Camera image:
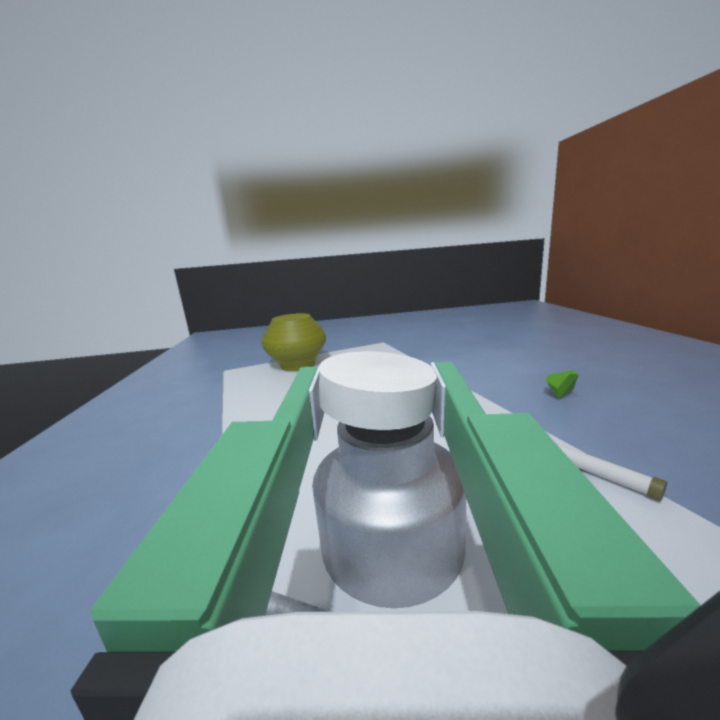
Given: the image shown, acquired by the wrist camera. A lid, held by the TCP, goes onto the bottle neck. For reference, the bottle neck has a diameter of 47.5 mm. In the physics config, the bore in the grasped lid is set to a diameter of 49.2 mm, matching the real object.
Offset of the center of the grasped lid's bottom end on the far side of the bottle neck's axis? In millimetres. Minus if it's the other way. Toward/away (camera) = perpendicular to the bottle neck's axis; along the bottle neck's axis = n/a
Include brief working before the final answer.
Bottom at [375, 401], bottle neck at [384, 422]
Gap along the axis ≈ 13.8 mm
Pushed straight on, it lands at [377, 427]
Its miss has a component of 5.2 px to the near side
Scale that way ≈ 1.02 px/mm
Offset = 5.2 / 1.02 = 5.1 mm
So: -5.1

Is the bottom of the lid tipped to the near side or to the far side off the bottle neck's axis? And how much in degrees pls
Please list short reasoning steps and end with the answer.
If it were straight, the lid would be seen about 65° from end-on
It's seen about 65° from end-on
Its rear end leans 65 - 65 = 0°
So: 0°

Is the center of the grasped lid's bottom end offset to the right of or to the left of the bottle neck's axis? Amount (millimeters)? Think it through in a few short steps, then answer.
Bottom at [375, 401], bottle neck at [384, 422]
Gap along the axis ≈ 13.8 mm
Pushed straight on, it lands at [377, 427]
Its miss has a component of 7.7 px left
Scale that way ≈ 2.06 px/mm
Offset = 7.7 / 2.06 = 3.7 mm
So: Left, 3.7 mm

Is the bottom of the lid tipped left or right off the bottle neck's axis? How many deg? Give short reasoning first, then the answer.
Bottom at [375, 401]
10 mm back along its center line: [376, 381]
If it were straight, that would be at [374, 381]
The difference has a component of 2.8 px right
At about 2.19 px/mm, that's 2.8 / 2.19 = 1.3 mm
Its rear end leans asin(1.3 / 10) = 7° that way, so its bottom points left
So: Left, 7°
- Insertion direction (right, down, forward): [0.08, 0.95, 0.31]
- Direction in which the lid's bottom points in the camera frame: [-0.05, 0.95, 0.31]
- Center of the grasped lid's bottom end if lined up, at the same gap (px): [383, 396]
